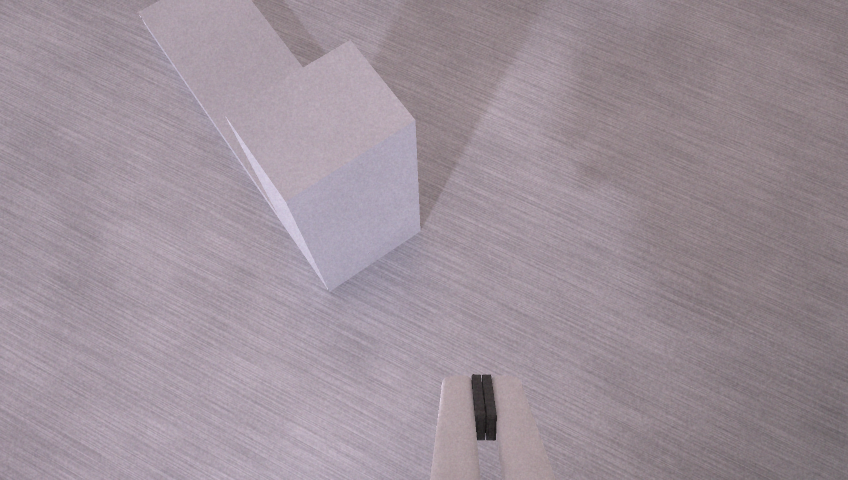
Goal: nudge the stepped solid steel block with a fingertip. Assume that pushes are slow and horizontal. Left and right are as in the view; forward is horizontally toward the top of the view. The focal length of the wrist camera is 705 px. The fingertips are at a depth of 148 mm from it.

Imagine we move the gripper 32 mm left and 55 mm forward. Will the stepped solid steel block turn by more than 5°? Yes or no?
No
